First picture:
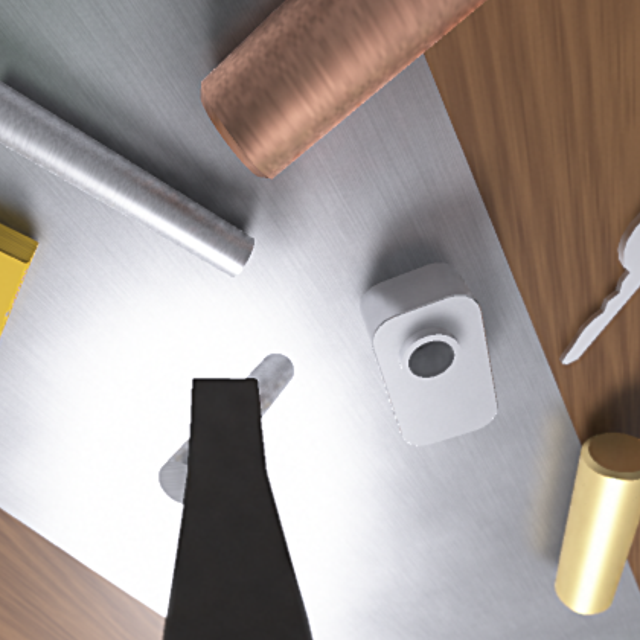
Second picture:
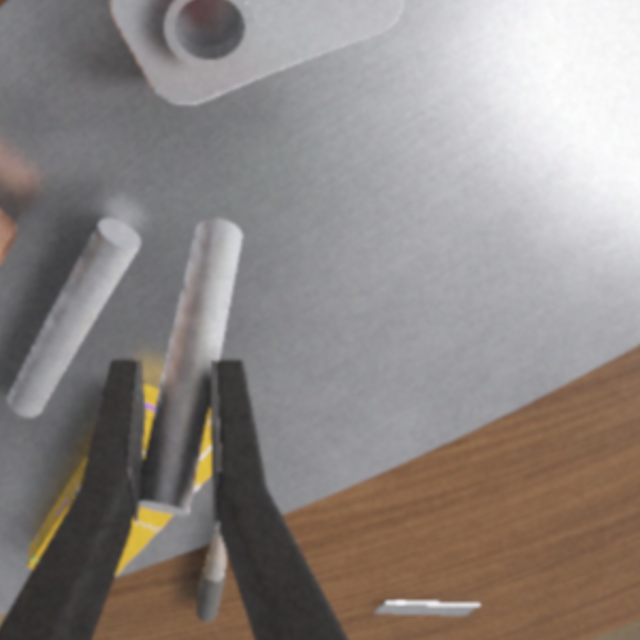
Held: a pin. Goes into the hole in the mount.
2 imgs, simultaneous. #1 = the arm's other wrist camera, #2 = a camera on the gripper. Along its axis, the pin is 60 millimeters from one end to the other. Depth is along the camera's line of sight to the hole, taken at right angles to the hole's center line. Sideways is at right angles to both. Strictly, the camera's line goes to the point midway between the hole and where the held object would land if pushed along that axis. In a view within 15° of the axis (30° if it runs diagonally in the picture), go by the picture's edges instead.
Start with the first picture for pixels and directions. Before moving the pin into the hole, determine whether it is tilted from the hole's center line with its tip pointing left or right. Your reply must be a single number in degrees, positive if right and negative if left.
18
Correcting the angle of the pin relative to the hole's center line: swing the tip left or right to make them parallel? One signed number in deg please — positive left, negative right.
18
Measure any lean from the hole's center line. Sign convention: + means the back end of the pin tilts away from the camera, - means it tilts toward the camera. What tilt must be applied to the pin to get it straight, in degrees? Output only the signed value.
+21
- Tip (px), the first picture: [277, 369]
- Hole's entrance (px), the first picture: [431, 359]
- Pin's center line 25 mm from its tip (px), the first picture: [244, 407]
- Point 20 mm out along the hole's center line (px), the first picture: [453, 405]
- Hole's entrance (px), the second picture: [209, 27]
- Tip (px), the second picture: [219, 233]
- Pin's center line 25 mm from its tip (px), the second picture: [197, 334]
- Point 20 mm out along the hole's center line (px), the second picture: [213, 47]
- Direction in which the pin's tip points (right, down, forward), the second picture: [0.19, -0.91, 0.36]
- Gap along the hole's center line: 2 mm
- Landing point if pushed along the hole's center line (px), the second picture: [218, 227]
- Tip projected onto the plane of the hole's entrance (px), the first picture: [276, 364]
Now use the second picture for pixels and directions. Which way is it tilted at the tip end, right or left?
right
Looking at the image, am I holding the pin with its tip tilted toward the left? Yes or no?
No
